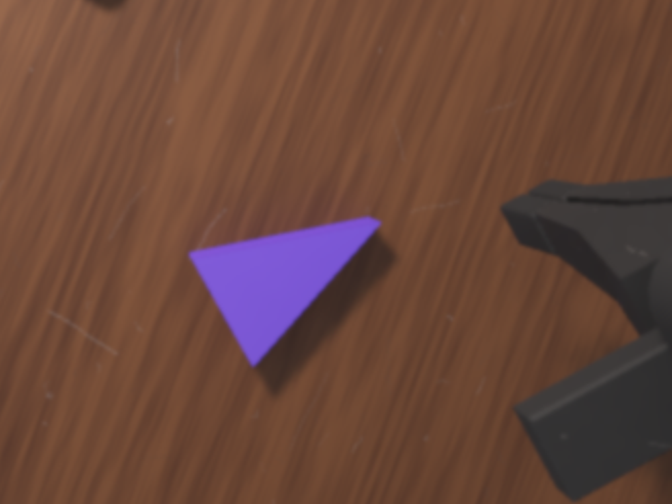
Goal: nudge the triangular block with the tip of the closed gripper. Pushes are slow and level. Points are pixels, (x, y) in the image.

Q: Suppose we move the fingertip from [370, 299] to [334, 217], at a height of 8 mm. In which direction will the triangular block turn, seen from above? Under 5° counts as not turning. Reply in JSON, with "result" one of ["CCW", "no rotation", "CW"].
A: {"result": "CCW"}
